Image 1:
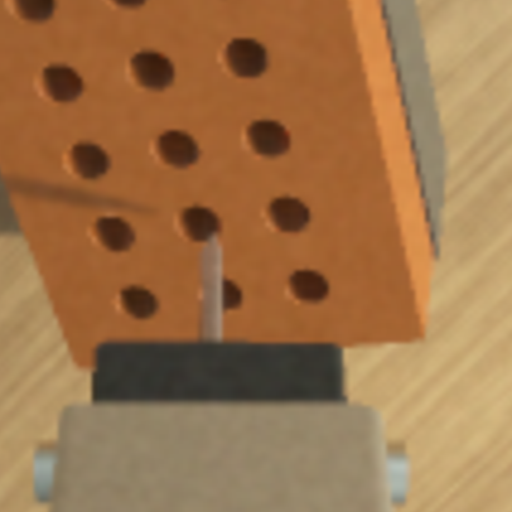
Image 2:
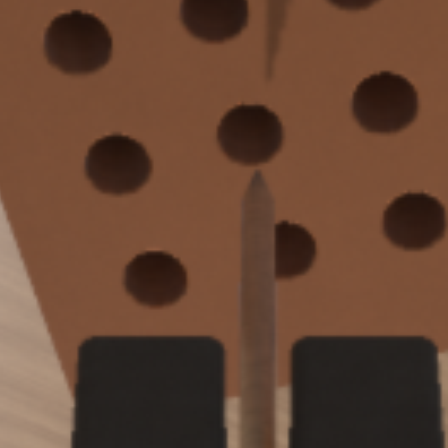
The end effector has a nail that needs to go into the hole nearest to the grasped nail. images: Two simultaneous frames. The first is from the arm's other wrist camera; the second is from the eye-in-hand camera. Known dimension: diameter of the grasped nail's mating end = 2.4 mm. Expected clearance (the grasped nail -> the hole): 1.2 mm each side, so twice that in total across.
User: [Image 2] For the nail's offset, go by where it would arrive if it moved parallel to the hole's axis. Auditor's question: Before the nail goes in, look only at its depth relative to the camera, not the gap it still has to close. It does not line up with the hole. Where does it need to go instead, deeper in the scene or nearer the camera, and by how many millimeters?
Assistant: Nearer the camera, 1.7 mm
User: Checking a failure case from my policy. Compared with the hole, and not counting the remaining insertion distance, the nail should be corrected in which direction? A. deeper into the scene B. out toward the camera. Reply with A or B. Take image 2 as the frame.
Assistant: B
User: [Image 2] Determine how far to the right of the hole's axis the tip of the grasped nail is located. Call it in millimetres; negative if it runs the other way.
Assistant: 0.6
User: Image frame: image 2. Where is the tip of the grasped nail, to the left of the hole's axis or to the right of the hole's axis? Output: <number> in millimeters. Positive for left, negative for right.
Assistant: -0.6
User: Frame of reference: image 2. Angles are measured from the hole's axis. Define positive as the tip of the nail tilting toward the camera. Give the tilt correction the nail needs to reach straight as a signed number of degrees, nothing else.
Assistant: -8.7
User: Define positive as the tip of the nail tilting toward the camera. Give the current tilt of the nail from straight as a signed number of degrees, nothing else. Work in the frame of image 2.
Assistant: 8.7
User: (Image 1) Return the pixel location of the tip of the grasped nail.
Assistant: [211, 234]
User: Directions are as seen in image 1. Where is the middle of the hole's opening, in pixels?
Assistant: [198, 224]
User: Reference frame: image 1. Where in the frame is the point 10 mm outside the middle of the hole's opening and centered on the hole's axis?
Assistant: [183, 283]
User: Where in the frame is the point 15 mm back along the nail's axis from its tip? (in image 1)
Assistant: [211, 327]
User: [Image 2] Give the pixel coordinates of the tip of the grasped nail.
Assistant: [257, 171]
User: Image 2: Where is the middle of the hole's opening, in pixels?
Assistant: [250, 134]
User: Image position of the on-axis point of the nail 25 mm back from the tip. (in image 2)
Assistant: [257, 412]
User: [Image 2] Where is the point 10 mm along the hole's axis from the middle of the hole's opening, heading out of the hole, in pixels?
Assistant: [249, 204]
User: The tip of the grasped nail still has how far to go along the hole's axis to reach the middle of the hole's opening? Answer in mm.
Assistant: 2.2 mm
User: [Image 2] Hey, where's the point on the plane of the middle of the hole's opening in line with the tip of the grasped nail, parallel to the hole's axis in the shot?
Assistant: [257, 156]
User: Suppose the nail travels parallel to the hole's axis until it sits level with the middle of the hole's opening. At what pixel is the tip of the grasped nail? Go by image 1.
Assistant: [214, 222]
